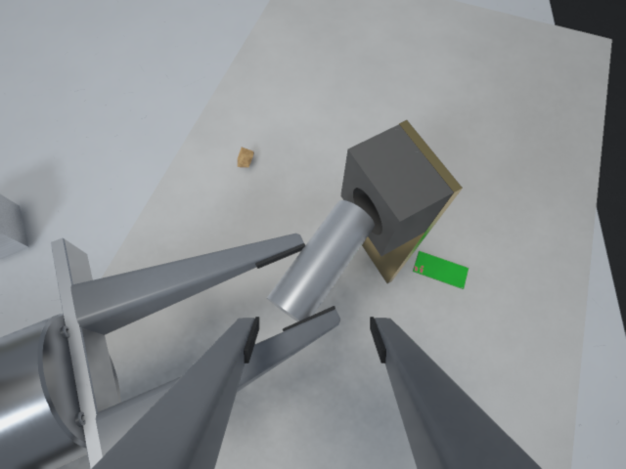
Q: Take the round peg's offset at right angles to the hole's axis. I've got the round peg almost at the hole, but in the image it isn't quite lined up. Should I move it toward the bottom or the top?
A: bottom
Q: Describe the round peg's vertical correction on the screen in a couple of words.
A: Move it down
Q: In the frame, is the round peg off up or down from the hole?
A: up
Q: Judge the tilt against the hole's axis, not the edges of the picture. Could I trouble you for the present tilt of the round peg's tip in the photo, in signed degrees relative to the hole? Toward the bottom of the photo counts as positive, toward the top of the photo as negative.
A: -25°
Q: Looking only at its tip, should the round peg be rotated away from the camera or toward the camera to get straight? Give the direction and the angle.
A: Toward the camera, 6°
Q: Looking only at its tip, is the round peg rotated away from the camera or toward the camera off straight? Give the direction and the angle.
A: Away from the camera, 6°
